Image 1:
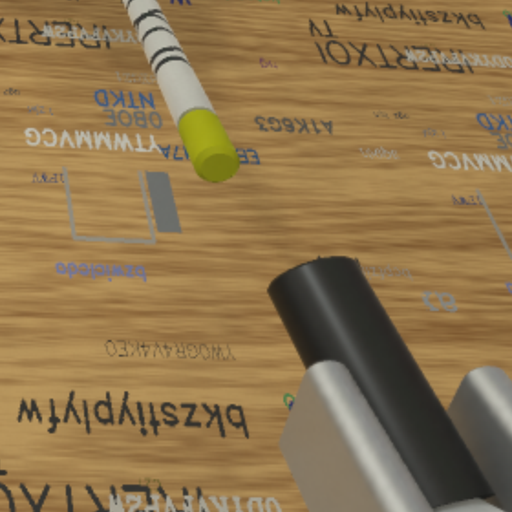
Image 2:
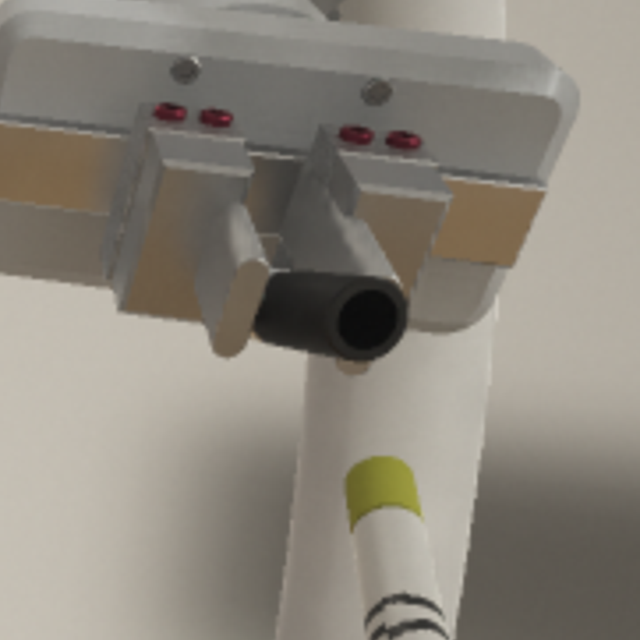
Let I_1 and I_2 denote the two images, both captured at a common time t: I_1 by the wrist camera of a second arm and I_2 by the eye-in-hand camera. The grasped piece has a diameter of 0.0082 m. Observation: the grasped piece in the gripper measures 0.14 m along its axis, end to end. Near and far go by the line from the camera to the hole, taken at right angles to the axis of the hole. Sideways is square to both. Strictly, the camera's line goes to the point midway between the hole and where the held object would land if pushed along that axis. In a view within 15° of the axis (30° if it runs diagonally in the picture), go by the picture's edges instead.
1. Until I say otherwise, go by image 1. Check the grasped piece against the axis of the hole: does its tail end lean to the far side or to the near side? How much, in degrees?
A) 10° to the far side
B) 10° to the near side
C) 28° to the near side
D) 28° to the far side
D

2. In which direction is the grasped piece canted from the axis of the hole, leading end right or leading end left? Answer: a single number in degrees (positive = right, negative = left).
-1

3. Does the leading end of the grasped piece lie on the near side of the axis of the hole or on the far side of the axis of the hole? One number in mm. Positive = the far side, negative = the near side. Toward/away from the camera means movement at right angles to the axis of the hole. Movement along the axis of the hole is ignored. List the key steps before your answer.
Image 1: leading end at (218, 167), hole at (309, 274)
Image 2: leading end at (378, 478), hole at (367, 319)
Let g be the gap along the axis, d the offset away from image 1's camera, and s the offset to the right in image 1
s ≈ -4.6 mm
In image 1 it looks 20.8 mm out along the axis: 0.97 g - 0.26 d = 20.8
In image 2 it looks 19.7 mm across the axis (down is positive): 0.84 d - 0.54 s = 19.7
Solving: g = 26.9 mm, d = 20.5 mm
Answer: +20.5

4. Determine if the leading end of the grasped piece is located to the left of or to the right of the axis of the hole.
Left
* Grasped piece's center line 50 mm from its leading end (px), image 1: (158, 40)
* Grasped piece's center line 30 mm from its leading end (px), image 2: (401, 609)
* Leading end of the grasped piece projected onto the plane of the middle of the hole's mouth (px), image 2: (286, 446)
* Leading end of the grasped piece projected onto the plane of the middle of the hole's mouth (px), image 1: (297, 320)

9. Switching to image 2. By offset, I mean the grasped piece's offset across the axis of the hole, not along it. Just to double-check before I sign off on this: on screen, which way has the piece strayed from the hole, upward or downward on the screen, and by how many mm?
Downward, 20.3 mm
